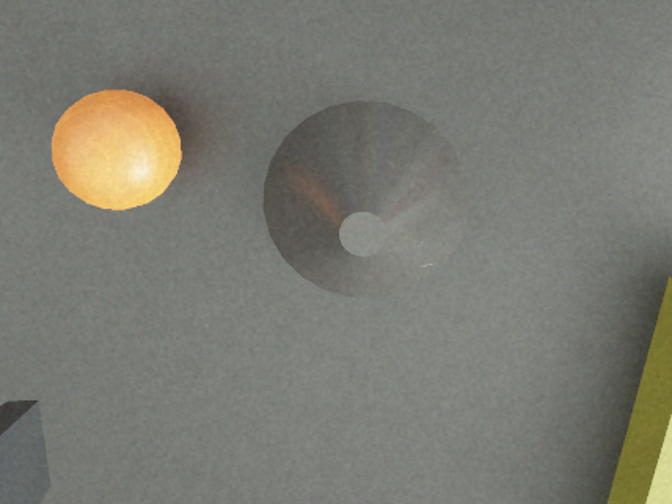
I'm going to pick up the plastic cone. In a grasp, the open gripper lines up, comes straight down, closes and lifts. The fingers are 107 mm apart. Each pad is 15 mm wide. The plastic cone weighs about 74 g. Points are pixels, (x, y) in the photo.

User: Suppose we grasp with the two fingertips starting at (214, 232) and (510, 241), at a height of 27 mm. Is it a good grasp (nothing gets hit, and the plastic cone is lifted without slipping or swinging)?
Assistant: No.
